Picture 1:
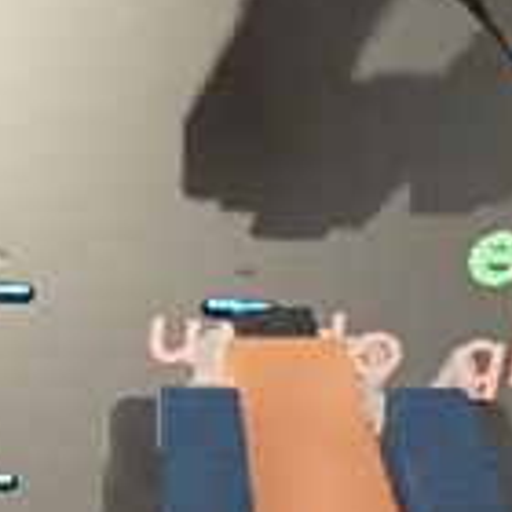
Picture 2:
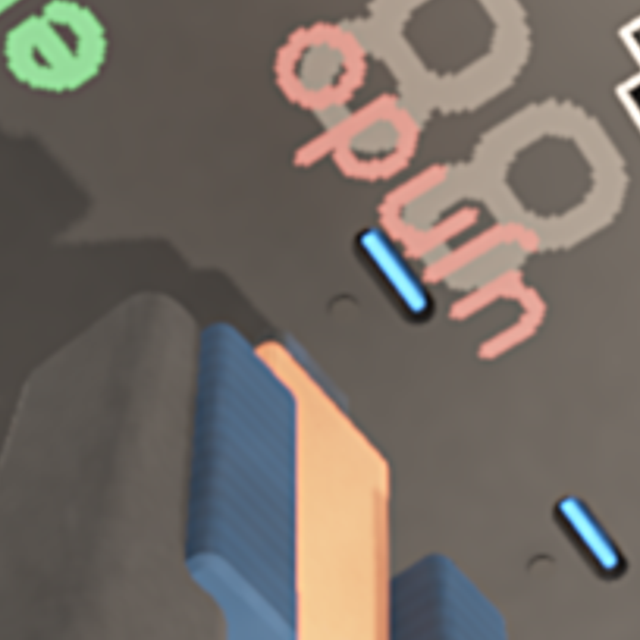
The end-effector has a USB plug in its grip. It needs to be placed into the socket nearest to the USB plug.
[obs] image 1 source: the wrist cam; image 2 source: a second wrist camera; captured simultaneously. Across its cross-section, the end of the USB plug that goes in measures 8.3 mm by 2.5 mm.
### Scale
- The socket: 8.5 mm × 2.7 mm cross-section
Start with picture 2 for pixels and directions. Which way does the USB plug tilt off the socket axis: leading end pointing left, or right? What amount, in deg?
right, 2°

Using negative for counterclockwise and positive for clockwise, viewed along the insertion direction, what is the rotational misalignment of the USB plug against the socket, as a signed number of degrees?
-4°

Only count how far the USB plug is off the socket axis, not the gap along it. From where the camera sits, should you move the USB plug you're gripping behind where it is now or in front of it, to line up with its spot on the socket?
In front

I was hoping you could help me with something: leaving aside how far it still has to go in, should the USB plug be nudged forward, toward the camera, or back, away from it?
forward

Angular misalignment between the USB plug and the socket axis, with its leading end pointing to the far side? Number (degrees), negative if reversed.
1
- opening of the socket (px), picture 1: (239, 310)
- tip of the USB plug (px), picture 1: (273, 316)
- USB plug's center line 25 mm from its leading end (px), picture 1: (314, 498)
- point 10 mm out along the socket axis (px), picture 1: (247, 371)
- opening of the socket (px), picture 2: (394, 277)
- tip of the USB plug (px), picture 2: (302, 372)
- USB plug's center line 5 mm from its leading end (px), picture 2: (300, 408)
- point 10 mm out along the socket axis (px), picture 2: (400, 344)
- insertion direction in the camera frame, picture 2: [0.03, -0.52, 0.85]
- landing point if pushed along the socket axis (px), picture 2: (301, 306)
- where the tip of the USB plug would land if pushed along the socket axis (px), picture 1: (264, 260)

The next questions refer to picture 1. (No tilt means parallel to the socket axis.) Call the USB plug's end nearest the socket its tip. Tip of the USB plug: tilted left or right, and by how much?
Left by 2°

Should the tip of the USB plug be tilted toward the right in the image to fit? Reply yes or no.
yes
